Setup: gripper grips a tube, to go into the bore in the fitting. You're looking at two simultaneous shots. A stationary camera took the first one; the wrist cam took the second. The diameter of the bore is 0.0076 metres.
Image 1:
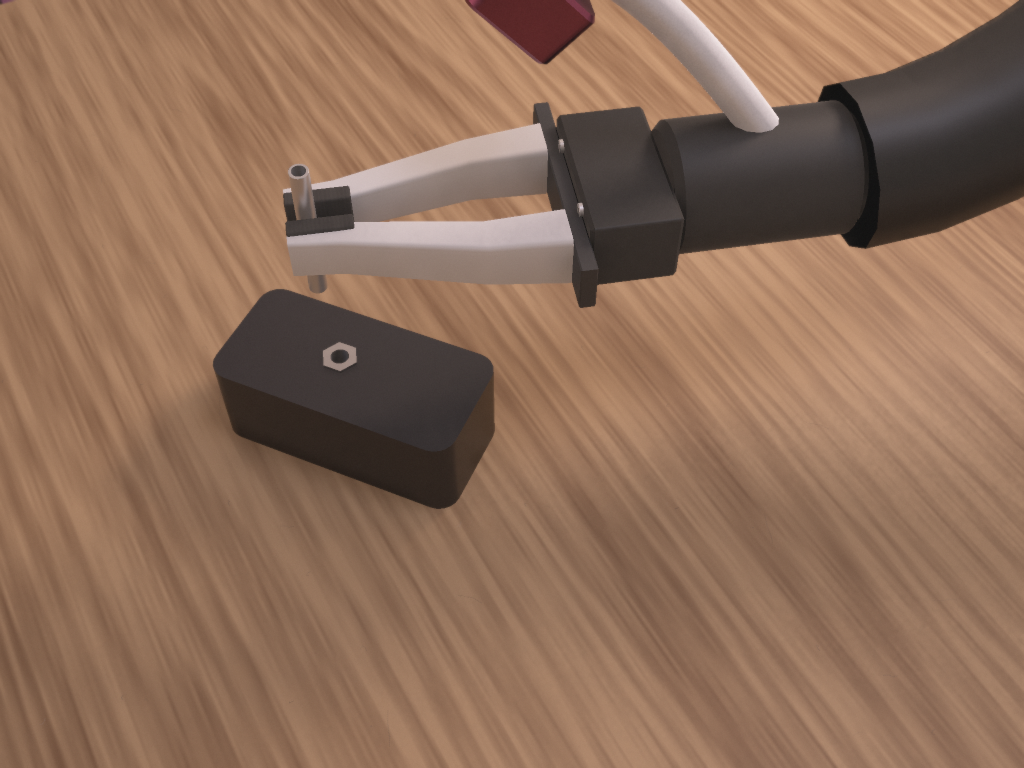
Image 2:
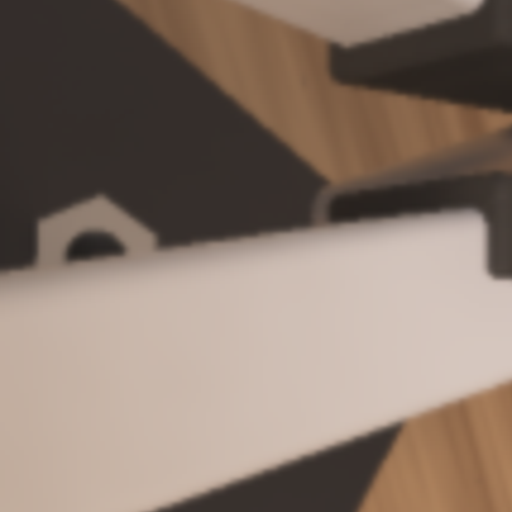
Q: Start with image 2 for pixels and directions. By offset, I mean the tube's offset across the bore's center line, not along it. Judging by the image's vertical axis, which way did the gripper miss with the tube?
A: Up
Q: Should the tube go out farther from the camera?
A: No
